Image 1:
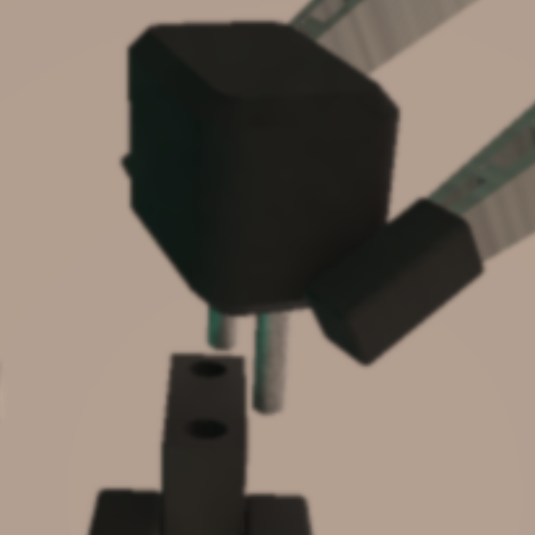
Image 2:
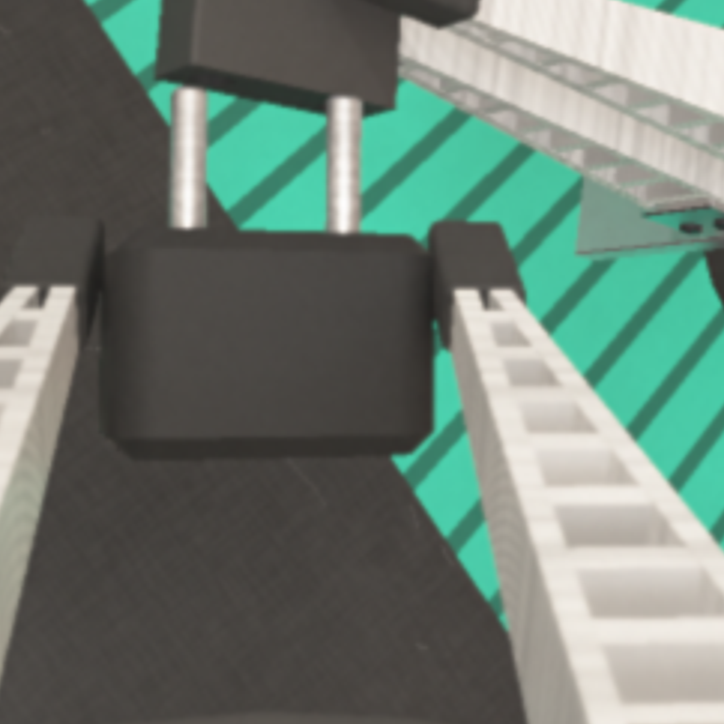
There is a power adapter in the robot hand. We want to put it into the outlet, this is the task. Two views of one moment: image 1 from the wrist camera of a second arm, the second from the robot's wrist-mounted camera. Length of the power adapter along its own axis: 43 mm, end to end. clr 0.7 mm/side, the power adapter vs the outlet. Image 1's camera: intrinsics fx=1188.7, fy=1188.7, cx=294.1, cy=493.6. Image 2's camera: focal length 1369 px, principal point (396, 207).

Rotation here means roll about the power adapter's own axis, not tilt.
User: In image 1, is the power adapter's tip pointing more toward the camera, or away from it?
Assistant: Away

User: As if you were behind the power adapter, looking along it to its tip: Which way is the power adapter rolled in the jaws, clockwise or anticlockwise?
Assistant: Clockwise

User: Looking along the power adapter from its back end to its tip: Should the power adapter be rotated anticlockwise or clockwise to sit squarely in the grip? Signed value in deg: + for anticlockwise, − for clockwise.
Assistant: +10.7
